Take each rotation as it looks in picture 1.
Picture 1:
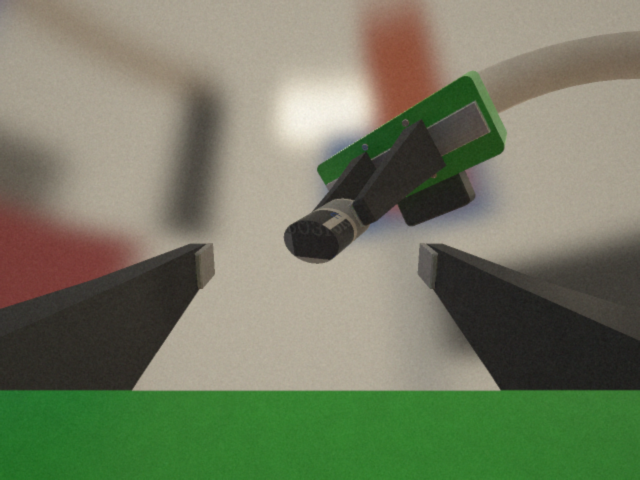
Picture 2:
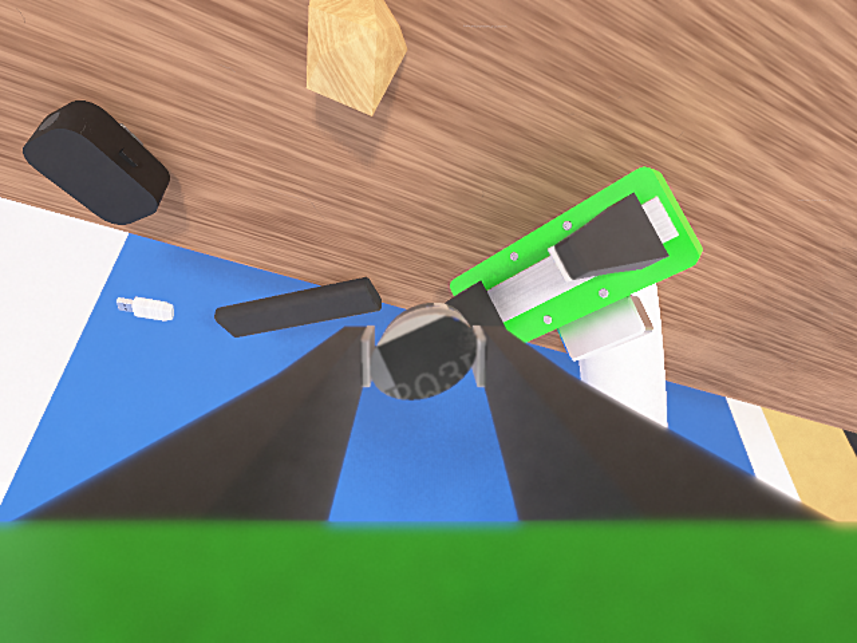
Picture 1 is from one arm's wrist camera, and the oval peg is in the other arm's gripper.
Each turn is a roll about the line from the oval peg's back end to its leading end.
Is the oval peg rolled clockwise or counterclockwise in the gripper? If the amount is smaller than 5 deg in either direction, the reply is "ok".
Clockwise
